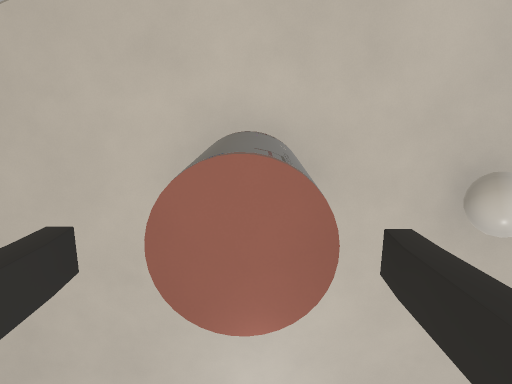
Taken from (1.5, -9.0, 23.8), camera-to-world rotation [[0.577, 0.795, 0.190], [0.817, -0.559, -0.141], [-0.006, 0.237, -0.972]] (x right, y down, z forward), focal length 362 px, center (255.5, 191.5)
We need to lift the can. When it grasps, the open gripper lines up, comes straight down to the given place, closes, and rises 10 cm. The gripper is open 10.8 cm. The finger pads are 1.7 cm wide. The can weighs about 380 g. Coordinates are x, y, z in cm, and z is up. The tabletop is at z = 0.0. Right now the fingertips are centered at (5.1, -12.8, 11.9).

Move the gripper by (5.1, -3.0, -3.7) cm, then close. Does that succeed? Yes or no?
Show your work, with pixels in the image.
Open fingertips: (136, 331) and (356, 333)
Their height above the table: 8.2 cm
Way in: clear.
Between the pads: nothing. They close 0.9 cm to the side of it.
Answer: No
